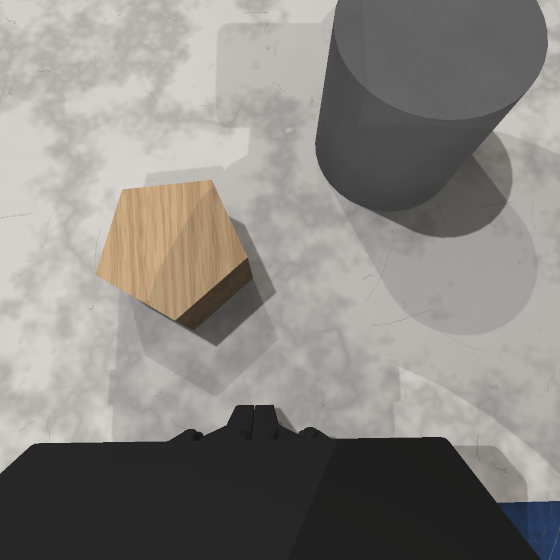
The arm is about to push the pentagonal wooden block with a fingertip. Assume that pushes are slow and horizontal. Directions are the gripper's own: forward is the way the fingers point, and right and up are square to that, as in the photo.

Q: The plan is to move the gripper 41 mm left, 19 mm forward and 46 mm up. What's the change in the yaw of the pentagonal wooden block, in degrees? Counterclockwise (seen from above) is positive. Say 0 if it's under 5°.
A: -27

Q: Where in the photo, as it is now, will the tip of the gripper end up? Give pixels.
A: (160, 305)

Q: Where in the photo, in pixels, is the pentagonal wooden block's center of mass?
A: (180, 255)

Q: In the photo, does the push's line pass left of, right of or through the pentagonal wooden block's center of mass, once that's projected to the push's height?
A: Left of it
